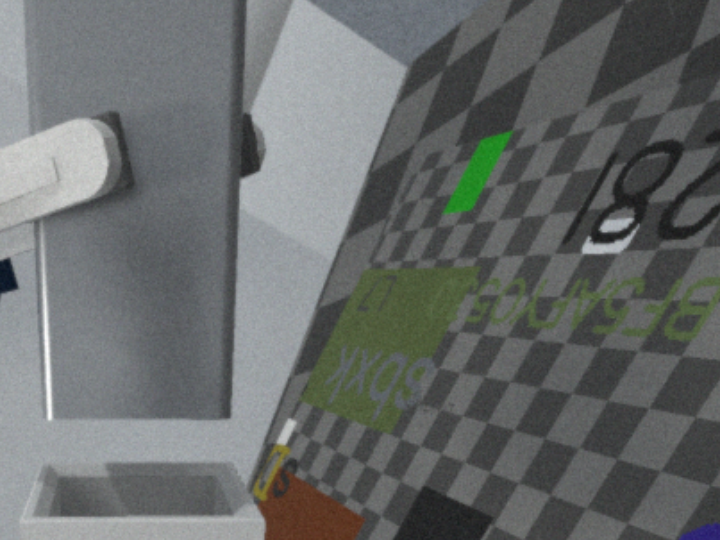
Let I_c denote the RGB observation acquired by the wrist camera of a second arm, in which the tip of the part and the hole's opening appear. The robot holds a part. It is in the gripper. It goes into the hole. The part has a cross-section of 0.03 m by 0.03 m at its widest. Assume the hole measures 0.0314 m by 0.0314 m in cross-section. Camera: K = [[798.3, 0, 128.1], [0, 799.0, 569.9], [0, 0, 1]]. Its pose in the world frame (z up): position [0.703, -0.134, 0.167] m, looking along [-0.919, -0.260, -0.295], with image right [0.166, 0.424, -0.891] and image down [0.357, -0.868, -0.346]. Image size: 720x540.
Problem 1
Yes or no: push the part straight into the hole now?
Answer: No. Roll the part 4° counterclockwise, as seen from its back end. Then push it straight in.
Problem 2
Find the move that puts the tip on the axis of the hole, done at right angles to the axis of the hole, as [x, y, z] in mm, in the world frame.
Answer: [-0.1, 0.0, 0.0]
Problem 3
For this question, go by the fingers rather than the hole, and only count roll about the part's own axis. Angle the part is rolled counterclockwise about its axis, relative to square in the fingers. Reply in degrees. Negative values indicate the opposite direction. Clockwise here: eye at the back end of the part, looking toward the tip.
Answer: 28
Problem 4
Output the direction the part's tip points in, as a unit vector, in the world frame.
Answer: [0.00, -0.90, -0.44]
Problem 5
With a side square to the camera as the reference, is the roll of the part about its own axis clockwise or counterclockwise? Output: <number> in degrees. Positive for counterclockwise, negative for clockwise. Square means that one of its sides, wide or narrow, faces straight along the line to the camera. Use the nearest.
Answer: -3
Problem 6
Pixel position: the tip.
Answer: (140, 403)
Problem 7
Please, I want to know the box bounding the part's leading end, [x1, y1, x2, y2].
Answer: [40, 390, 231, 419]
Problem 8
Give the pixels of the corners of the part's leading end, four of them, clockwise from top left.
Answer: (65, 390), (222, 390), (231, 419), (40, 419)
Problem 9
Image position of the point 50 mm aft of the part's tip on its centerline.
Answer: (139, 70)
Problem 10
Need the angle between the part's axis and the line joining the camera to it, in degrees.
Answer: 81°
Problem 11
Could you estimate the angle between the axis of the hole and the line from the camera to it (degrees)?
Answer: 75°
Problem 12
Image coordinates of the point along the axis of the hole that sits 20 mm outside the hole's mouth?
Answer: (140, 374)
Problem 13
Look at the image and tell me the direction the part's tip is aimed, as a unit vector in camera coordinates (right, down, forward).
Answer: [0.01, 0.93, 0.36]
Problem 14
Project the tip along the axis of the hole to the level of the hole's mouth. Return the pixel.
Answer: (139, 487)
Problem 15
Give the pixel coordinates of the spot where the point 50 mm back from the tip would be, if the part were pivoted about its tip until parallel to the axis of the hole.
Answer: (141, 70)
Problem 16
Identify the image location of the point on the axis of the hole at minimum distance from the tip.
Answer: (140, 403)
